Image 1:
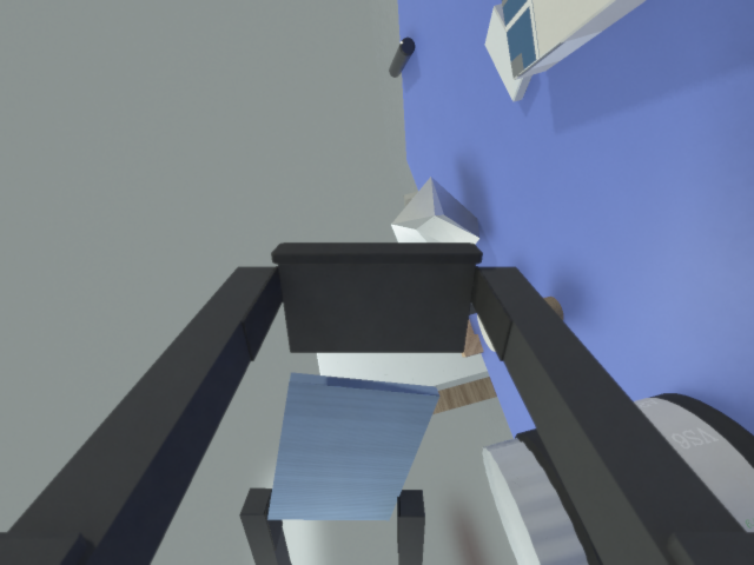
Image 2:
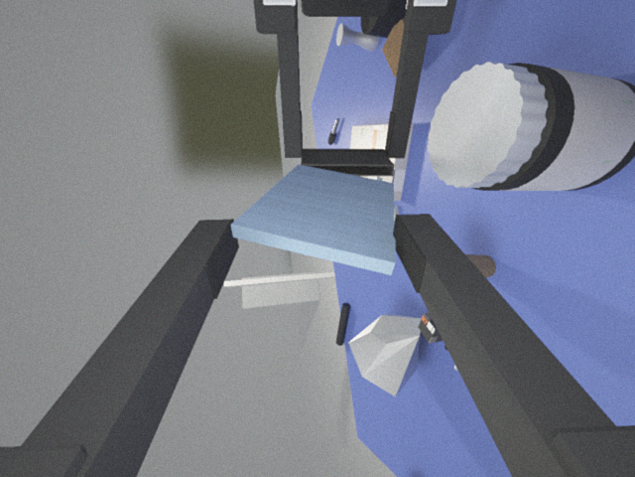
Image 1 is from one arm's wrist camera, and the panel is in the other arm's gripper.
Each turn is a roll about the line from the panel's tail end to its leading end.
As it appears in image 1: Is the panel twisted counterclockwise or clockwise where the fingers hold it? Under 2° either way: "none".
Counterclockwise
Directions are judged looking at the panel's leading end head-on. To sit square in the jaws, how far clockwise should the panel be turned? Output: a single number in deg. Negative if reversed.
8
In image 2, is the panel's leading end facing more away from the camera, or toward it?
Away
